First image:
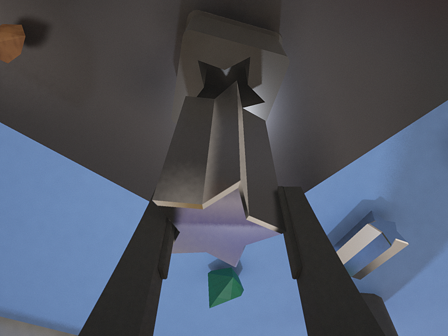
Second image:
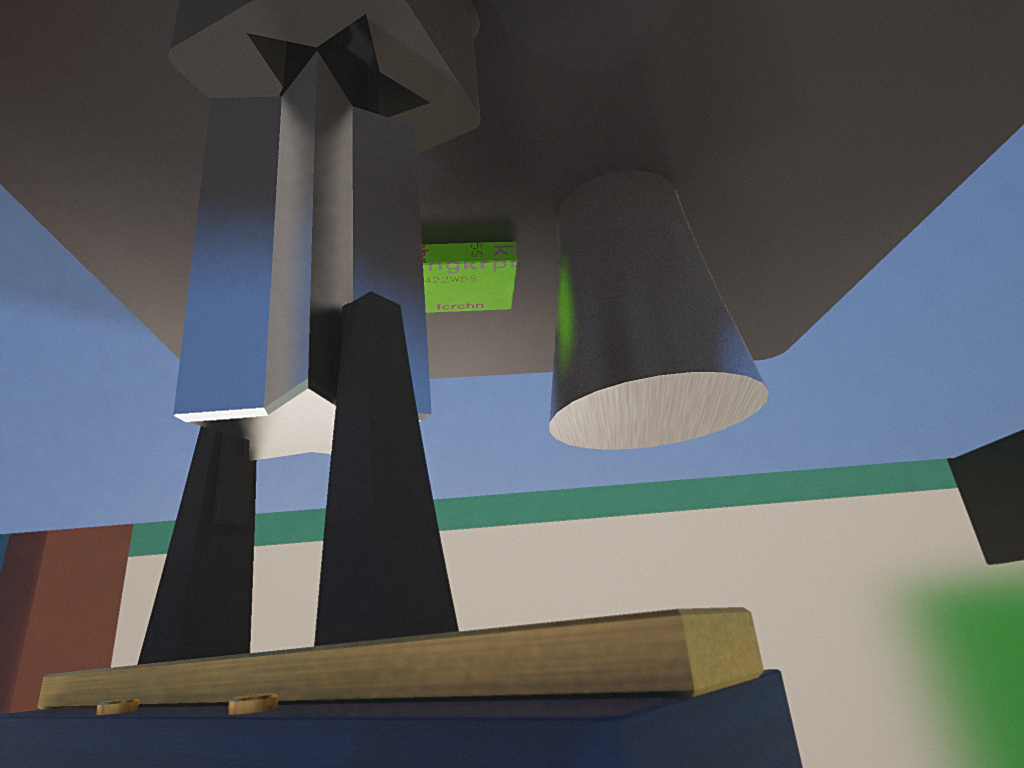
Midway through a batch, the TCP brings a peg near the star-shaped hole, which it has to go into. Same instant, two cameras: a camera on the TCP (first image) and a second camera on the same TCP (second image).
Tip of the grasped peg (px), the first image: (222, 119)
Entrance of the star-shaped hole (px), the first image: (226, 92)
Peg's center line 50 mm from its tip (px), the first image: (218, 196)
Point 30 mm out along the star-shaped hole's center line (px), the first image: (225, 123)
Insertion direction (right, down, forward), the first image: [0.01, -0.64, 0.77]
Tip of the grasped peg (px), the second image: (318, 133)
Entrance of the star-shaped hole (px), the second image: (337, 92)
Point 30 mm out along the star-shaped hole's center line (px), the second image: (333, 200)
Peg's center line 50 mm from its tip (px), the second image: (312, 354)
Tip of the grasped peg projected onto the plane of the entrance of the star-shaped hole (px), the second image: (321, 73)
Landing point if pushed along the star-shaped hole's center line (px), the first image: (222, 102)

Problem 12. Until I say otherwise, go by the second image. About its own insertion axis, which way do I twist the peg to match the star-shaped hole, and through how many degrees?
Clockwise, through 14 degrees.

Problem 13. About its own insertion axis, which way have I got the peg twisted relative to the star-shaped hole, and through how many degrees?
Counterclockwise, through 14 degrees.

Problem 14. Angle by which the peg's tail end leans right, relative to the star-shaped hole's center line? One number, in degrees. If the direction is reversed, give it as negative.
1

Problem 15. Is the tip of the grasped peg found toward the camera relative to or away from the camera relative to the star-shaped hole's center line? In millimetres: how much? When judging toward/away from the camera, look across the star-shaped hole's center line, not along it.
Toward, 4.4 mm

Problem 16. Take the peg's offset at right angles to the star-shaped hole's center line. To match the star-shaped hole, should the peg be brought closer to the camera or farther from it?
Farther

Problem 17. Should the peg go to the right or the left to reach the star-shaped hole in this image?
The right

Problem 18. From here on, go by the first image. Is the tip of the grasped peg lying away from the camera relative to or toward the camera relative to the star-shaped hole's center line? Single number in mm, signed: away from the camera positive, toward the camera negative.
5.3

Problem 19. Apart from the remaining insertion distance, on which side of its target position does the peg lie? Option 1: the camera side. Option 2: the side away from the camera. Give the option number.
2
